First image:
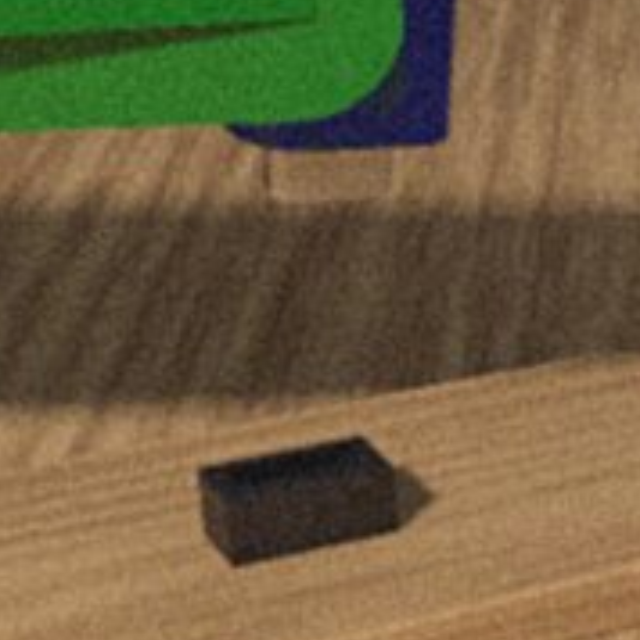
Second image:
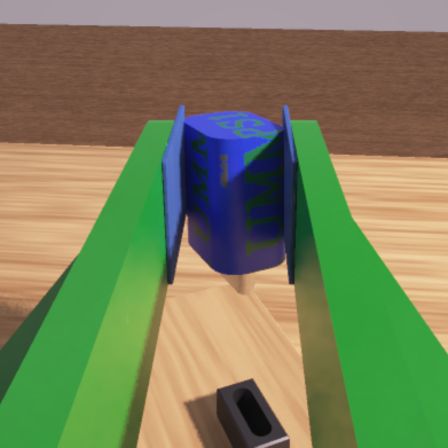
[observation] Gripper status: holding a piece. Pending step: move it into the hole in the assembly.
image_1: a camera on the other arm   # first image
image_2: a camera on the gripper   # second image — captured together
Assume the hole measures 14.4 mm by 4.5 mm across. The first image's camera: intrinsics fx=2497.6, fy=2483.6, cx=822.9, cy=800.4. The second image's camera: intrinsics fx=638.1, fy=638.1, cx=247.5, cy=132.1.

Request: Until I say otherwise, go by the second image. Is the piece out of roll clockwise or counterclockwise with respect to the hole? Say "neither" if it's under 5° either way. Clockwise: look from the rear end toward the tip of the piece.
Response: neither
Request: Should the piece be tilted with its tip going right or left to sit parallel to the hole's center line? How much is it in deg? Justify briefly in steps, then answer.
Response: Tip at [236, 281]
30 mm back along its center line: [232, 139]
If it were straight, that would be at [235, 144]
The difference has a component of 3.1 px left
At about 5.24 px/mm, that's 3.1 / 5.24 = 0.6 mm
Its rear end leans asin(0.6 / 30) = 1° that way, so its tip points right
Answer: left, 1°
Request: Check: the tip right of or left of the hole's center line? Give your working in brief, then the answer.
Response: Tip at [236, 281], hole at [251, 411]
Gap along the axis ≈ 28.8 mm
Pushed straight in, it lands at [236, 392]
Its miss has a component of 14.6 px left
Scale that way ≈ 4.62 px/mm
Offset = 14.6 / 4.62 = 3.2 mm
Answer: left
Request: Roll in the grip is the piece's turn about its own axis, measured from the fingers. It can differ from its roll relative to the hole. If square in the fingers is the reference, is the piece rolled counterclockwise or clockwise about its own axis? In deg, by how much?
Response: counterclockwise, 25°
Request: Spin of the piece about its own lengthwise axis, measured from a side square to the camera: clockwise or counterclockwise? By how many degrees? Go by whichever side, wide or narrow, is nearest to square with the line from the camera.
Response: counterclockwise, 23°
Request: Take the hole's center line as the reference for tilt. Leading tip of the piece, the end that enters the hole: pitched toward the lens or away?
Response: Toward the lens
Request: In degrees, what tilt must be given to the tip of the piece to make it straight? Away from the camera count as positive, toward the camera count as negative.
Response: +6°
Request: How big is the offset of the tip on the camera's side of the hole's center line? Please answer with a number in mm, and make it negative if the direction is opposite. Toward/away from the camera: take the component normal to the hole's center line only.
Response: -5.4
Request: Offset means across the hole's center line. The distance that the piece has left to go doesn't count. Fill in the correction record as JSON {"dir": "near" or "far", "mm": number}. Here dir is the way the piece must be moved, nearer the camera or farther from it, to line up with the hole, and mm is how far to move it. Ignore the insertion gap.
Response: {"dir": "near", "mm": 5.4}
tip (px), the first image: [328, 193]
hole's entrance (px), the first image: [296, 465]
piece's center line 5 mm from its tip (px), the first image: [330, 145]
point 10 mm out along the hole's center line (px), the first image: [288, 378]
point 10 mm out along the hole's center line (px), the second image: [251, 373]
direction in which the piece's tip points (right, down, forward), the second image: [0.02, 0.97, 0.24]
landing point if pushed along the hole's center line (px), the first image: [348, 451]
